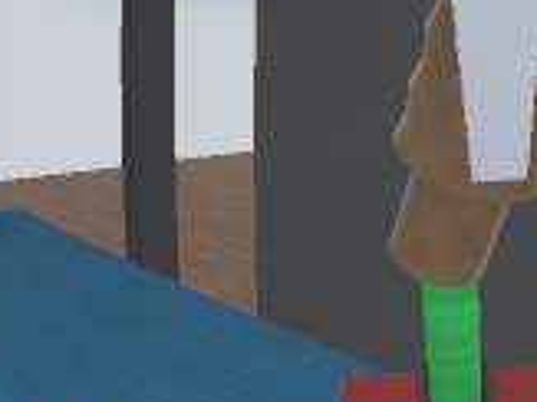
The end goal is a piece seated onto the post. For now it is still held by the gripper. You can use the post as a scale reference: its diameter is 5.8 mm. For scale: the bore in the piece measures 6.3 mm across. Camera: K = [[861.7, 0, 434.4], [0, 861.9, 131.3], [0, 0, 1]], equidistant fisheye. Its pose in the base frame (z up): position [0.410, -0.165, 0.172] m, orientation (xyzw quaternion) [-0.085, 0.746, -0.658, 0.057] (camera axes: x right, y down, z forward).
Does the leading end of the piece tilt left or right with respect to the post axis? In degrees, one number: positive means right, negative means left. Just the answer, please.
-19
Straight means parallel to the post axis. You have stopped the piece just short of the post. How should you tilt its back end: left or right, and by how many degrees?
Left, 19°
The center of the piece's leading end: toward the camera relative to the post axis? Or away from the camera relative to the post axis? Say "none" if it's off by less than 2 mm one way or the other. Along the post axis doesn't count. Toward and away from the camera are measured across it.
none
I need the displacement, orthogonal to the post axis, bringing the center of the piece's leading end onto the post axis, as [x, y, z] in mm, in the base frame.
[-1.3, -0.1, 0.0]
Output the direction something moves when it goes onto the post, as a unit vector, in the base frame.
[0.00, -0.37, -0.93]
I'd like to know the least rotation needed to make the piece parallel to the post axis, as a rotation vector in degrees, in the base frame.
[-6, 17, -7]
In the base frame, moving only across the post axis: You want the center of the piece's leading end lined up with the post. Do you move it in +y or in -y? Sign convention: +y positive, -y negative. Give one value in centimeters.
-0.01
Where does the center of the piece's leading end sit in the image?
(435, 258)
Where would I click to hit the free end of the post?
(450, 287)
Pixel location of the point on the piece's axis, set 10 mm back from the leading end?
(464, 175)
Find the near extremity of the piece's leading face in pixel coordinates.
(437, 288)
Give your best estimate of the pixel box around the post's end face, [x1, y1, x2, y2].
[422, 270, 477, 305]
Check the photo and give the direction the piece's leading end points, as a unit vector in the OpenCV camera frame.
[-0.27, 0.87, 0.42]
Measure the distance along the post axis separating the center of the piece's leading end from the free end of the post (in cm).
0.36 cm
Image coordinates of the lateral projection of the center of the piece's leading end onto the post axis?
(448, 259)
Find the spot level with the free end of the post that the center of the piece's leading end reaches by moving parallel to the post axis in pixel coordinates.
(437, 286)
